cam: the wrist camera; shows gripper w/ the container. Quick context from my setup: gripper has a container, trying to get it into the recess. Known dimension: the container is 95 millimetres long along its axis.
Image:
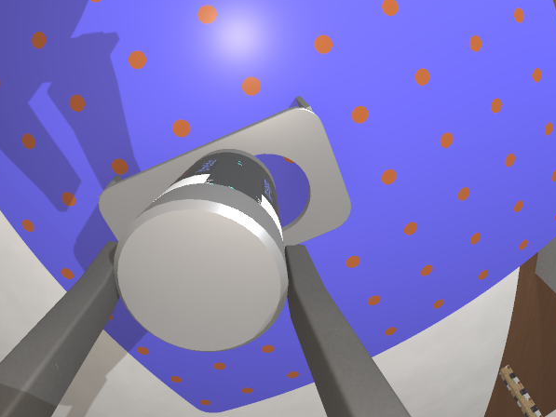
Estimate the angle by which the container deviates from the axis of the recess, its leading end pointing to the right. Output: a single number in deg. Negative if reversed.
3
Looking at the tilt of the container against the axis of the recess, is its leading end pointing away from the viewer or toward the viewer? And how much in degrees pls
away, 10°
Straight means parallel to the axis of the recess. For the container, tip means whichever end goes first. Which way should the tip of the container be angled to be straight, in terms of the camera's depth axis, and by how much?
Toward the camera, 10°
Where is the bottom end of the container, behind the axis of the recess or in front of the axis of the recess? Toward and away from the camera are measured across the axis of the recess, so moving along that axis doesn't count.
in front
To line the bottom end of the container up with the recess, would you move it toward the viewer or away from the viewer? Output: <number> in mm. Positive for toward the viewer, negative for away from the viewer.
-5.3
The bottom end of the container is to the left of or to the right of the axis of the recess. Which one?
left
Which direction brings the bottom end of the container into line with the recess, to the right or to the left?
right
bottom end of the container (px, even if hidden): (229, 193)
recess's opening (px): (265, 196)
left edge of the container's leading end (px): (188, 195)
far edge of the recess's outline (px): (267, 235)
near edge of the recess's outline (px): (264, 153)
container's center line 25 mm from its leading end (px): (224, 208)
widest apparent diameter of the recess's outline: 90 px
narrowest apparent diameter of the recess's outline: 81 px
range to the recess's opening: 18.8 cm
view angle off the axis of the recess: 26°
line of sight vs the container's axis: 16°
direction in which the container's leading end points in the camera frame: [0.07, -0.10, 0.99]
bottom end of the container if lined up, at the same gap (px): (266, 201)
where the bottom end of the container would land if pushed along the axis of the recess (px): (229, 189)
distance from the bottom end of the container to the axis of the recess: 19.2 mm
